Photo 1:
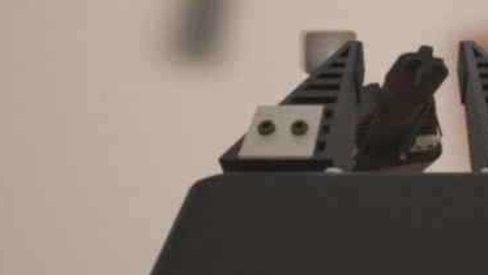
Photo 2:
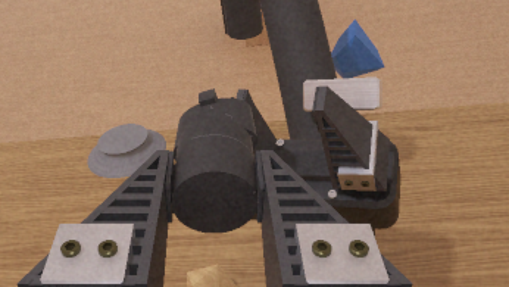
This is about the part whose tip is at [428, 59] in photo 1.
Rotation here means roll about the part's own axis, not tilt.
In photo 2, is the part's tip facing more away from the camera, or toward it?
Away

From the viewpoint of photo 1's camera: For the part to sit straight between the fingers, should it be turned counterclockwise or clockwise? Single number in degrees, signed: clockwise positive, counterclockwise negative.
-17

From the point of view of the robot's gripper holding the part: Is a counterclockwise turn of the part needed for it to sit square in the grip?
No

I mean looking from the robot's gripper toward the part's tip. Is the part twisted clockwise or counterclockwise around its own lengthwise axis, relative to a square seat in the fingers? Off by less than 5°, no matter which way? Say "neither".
Counterclockwise
